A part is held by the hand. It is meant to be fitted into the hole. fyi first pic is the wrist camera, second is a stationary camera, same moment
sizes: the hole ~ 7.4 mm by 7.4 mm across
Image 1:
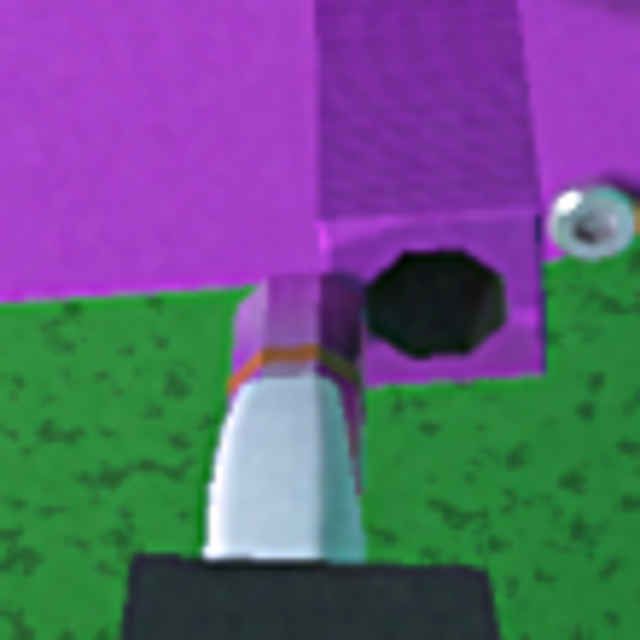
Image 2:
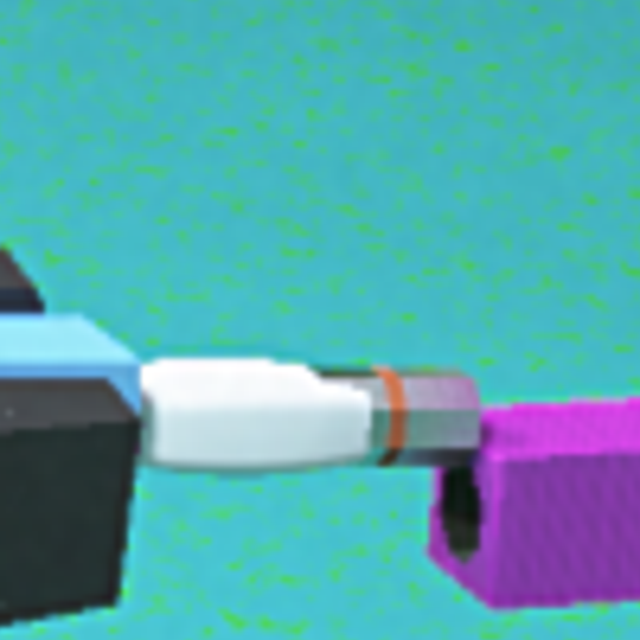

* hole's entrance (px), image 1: (436, 304)
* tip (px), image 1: (302, 317)
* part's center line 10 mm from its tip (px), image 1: (295, 453)
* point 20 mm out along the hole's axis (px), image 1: (454, 583)
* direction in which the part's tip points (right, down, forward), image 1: [0.04, -0.67, 0.74]
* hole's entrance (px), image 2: (460, 510)
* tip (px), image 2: (464, 417)
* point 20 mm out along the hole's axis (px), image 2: (198, 526)
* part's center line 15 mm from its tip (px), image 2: (265, 417)
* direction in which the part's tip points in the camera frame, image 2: [0.94, -0.02, 0.35]
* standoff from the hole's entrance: 0.3 mm
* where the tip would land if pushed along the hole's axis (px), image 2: (468, 416)
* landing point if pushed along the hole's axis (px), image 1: (302, 313)

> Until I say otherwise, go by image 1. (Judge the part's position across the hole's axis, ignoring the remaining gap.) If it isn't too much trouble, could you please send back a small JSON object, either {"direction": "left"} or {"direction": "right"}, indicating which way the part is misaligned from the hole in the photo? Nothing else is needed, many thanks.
{"direction": "left"}

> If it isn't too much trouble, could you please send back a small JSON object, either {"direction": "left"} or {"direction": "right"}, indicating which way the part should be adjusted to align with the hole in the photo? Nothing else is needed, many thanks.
{"direction": "right"}

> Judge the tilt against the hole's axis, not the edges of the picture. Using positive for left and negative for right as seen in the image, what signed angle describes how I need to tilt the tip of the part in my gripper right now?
2°

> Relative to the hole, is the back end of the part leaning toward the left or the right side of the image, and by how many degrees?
Toward the left side, 2 degrees

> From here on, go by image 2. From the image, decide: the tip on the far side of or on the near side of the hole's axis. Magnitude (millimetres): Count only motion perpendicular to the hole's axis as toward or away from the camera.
2.3 mm to the near side

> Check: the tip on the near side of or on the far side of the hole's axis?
near side
